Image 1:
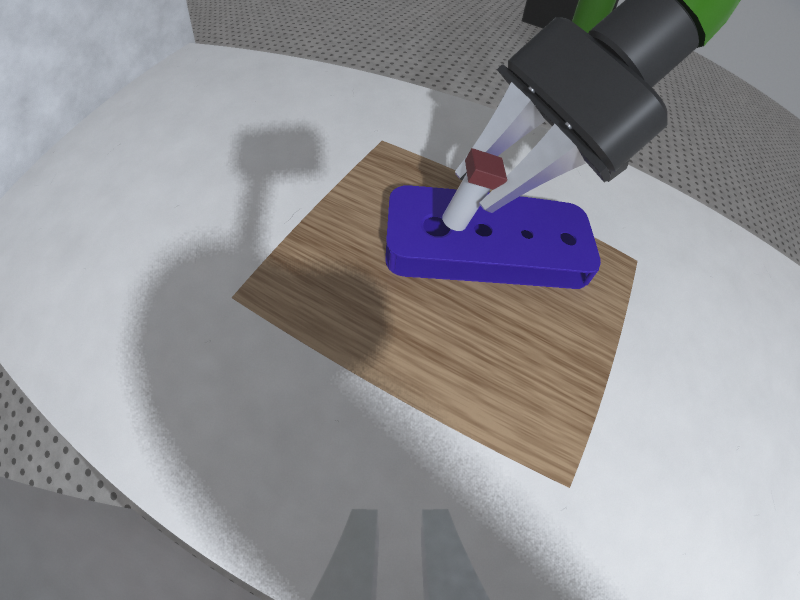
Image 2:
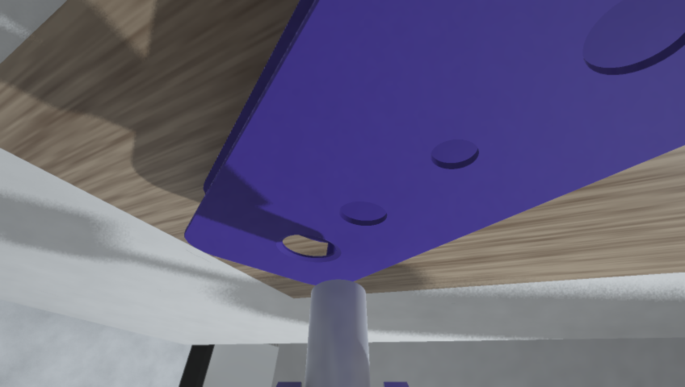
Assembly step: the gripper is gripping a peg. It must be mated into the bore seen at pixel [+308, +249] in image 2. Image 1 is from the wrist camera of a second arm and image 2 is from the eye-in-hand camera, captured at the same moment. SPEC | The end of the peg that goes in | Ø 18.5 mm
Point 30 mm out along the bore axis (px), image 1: (442, 197)
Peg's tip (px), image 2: (338, 294)
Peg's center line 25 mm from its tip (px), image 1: (469, 196)
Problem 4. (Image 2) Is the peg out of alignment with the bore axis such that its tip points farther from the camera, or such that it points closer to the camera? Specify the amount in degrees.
13.1° farther
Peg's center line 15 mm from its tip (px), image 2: (338, 338)
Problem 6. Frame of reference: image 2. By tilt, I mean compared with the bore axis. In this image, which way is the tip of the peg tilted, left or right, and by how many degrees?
Left, 4.7 degrees
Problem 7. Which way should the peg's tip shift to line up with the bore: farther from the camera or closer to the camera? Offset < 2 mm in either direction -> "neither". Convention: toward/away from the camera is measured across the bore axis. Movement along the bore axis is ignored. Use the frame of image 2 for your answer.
Farther
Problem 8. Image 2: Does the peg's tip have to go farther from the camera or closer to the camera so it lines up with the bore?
Farther
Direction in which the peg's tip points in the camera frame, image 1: [-0.30, 0.51, 0.81]
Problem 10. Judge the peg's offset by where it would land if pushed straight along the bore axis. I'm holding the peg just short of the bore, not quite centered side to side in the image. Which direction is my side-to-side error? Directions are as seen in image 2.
Rightward.
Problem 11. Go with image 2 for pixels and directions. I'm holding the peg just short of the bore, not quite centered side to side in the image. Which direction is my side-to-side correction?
Leftward.
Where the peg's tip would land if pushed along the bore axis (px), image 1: (450, 235)
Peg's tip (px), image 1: (454, 220)
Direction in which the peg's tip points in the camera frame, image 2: [0.00, -0.70, 0.72]
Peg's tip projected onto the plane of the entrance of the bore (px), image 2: (343, 249)
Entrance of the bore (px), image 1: (437, 225)
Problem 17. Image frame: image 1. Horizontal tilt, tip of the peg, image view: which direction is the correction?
Right
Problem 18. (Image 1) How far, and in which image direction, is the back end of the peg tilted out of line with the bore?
13.2° to the right
